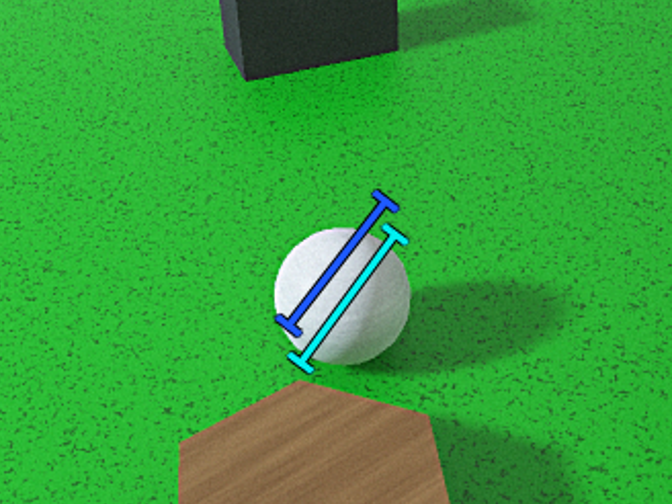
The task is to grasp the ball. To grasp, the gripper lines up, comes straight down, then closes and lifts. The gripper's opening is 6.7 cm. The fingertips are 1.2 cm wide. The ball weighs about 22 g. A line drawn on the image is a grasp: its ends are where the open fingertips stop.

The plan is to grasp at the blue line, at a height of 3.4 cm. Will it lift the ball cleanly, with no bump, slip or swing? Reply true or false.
false
